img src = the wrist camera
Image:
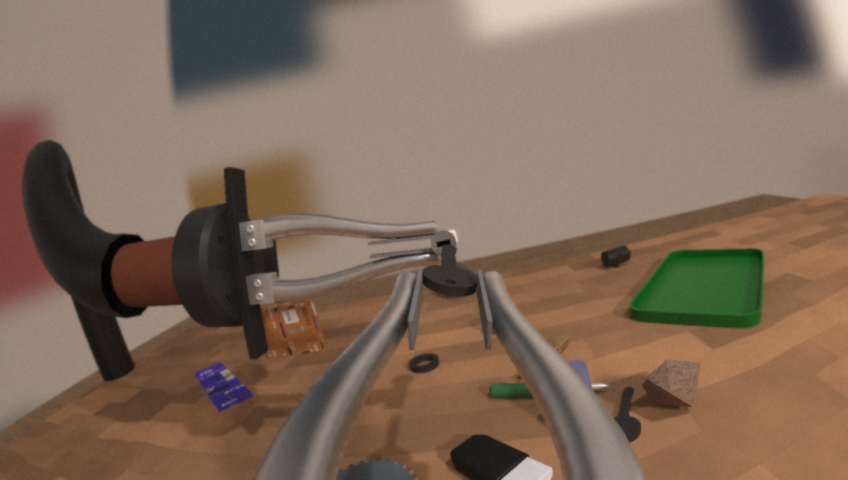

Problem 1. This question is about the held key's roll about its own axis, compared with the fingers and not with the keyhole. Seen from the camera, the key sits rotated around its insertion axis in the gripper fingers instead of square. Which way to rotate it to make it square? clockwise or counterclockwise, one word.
counterclockwise

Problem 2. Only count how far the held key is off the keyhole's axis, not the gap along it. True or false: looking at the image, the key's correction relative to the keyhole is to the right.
False

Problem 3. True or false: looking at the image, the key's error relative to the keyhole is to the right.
True

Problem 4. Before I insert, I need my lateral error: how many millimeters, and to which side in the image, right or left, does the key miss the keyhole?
3.3 mm, right

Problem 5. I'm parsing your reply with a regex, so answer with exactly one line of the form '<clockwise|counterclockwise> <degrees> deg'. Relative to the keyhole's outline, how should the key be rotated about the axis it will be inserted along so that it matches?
counterclockwise 24 deg

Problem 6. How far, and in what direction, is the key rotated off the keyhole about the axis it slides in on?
24 degrees clockwise

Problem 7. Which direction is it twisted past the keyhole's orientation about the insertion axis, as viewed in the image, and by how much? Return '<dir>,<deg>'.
clockwise,24

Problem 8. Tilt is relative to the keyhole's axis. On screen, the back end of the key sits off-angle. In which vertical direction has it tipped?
Down

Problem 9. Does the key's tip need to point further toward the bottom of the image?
Yes

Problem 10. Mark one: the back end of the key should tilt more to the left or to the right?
left

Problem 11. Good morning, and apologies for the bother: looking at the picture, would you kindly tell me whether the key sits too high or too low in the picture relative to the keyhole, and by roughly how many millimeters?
Too low, by 1.4 mm
